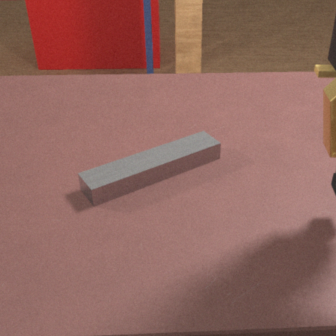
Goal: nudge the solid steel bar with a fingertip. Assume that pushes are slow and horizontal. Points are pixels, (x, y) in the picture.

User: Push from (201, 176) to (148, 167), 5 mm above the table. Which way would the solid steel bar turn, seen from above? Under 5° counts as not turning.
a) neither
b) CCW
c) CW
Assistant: b
